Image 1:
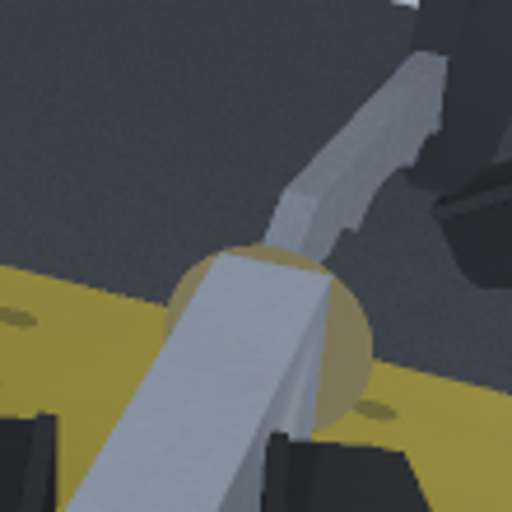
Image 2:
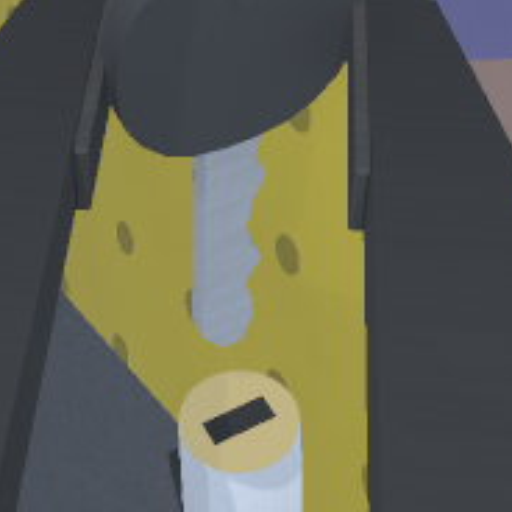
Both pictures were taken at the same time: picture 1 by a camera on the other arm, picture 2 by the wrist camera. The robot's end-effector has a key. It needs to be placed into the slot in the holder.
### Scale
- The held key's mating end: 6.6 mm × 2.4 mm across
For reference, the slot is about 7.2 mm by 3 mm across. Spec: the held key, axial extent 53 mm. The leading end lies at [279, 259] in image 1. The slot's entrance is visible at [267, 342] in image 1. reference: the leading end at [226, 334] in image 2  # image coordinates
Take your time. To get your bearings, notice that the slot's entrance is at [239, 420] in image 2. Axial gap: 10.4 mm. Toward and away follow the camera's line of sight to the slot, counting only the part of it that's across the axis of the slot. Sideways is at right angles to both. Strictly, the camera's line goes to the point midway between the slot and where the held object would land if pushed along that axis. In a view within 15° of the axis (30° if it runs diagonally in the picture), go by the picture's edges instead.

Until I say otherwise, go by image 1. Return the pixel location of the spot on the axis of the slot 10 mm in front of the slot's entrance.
[305, 270]
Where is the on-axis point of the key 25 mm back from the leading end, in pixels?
[407, 116]
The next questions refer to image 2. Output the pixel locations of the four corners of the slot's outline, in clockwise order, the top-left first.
[201, 423], [262, 395], [276, 416], [215, 445]
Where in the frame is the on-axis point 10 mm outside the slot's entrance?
[236, 348]
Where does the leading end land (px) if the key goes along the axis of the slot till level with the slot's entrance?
[229, 408]
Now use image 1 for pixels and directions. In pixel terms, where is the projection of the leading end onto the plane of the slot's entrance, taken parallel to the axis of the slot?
[239, 334]
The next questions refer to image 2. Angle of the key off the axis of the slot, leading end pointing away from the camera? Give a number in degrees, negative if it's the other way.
8
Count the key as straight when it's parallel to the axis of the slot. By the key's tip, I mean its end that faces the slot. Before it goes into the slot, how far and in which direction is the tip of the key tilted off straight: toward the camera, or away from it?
8° away from the camera
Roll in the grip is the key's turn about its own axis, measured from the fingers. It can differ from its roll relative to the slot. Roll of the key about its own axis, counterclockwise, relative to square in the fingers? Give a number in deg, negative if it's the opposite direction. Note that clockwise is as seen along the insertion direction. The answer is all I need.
31
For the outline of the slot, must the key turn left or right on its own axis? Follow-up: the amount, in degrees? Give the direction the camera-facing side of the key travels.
1° right
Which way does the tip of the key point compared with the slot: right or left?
Left
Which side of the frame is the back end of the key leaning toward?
Right
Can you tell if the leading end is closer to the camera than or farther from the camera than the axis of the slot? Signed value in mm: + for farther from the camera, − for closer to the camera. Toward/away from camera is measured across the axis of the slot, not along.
1.5
